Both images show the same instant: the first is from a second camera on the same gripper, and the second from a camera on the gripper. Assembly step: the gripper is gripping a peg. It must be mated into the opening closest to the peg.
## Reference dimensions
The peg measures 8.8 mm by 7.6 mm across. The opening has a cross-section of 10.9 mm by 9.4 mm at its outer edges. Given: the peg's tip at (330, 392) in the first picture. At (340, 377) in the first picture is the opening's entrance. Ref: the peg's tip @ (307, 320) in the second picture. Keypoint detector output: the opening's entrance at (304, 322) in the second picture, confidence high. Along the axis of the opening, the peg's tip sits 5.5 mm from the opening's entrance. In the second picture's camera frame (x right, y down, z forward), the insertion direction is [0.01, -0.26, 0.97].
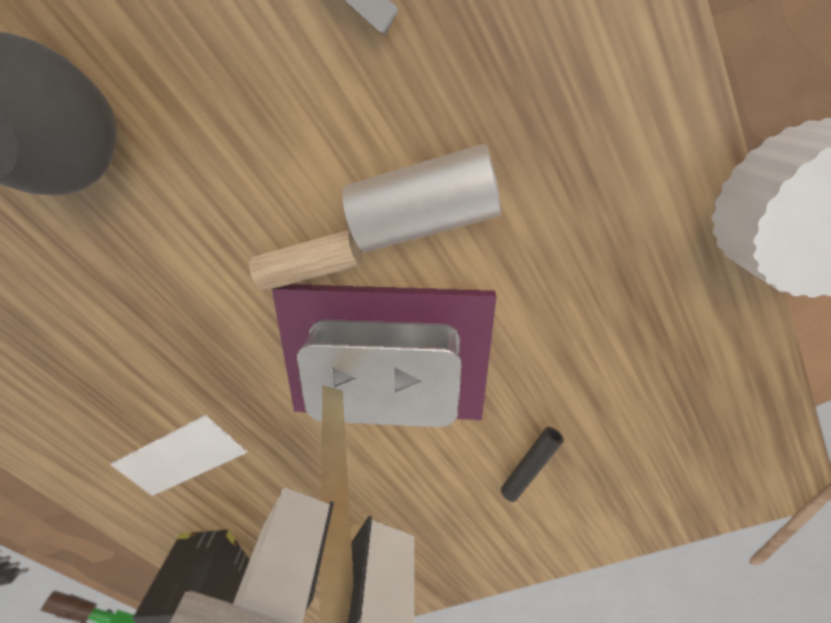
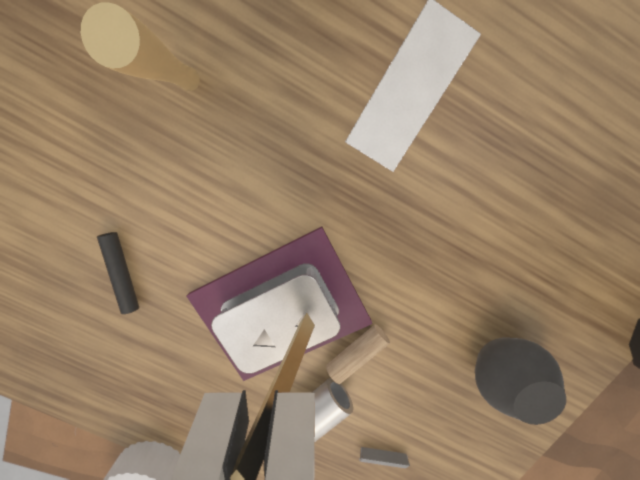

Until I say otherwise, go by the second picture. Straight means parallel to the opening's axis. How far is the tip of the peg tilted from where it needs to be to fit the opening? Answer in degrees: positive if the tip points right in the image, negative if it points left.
+12°

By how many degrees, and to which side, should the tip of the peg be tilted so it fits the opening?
12° to the left

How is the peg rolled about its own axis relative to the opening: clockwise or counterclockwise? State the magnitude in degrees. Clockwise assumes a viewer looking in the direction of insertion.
counterclockwise, 3 deg

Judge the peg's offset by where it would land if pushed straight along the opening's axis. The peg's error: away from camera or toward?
Toward the camera.

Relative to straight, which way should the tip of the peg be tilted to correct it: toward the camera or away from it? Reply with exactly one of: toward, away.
away

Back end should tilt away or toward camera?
toward

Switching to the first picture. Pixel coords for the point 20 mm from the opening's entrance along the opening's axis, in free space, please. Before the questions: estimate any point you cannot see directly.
(329, 412)

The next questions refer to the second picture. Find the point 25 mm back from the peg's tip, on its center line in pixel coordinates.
(293, 351)

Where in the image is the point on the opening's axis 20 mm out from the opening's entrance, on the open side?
(302, 342)

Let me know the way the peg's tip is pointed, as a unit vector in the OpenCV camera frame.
[0.22, -0.35, 0.91]

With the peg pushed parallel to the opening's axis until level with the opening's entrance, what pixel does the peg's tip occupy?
(307, 315)

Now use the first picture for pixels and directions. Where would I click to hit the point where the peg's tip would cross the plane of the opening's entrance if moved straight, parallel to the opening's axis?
(333, 383)
